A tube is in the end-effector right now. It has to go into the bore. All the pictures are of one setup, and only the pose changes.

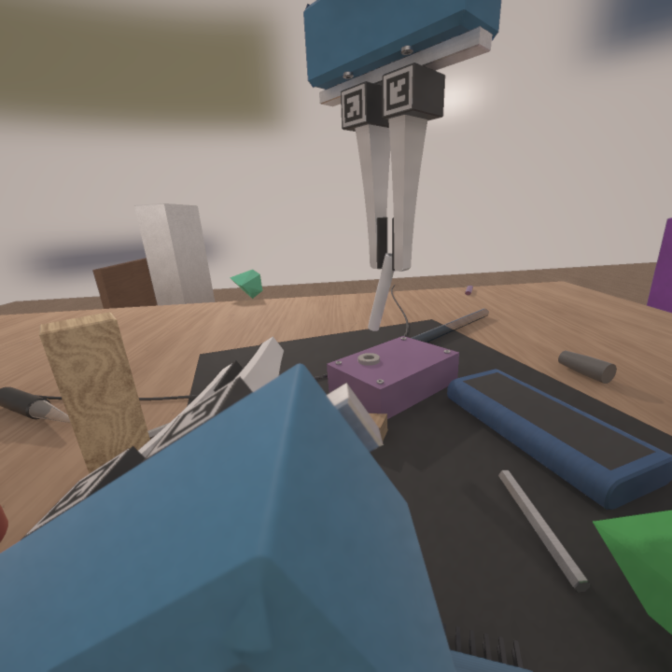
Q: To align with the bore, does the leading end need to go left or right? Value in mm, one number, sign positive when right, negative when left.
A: -3.3
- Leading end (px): (373, 327)
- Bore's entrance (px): (368, 356)

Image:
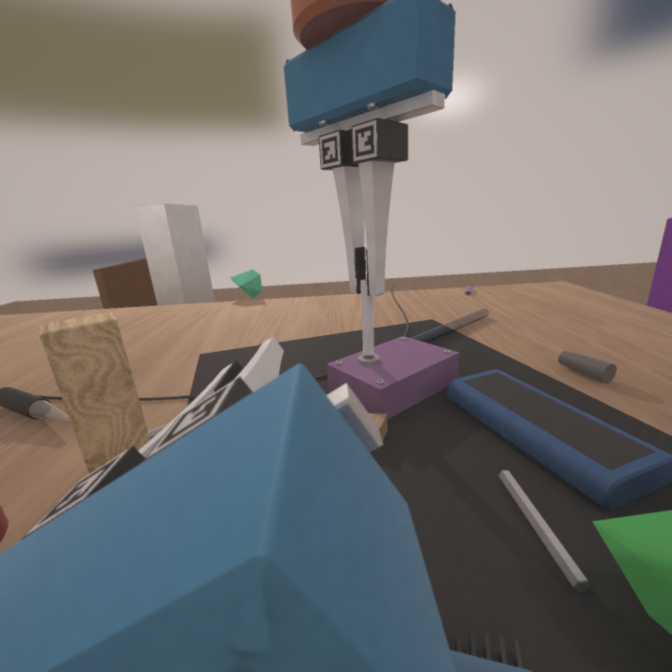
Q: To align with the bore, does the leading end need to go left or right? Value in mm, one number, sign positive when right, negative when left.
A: 0.0
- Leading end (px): (368, 353)
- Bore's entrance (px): (368, 356)

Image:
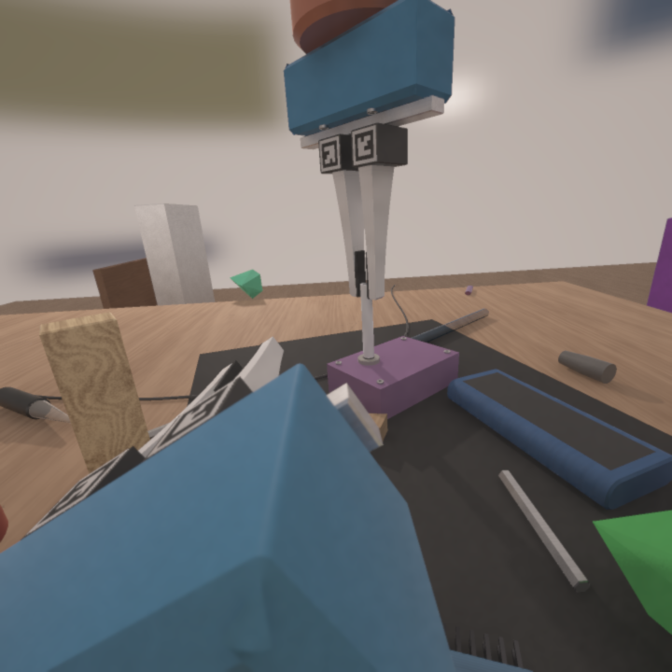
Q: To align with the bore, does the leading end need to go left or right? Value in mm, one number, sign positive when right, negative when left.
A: 0.0
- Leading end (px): (368, 356)
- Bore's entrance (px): (368, 356)

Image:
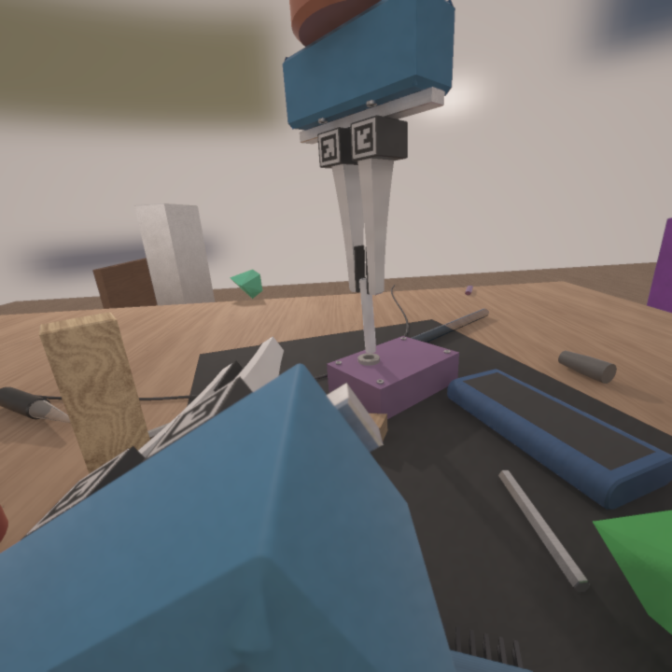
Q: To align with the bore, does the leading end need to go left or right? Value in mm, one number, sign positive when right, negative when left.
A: -1.5
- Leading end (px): (370, 350)
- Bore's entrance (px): (368, 356)
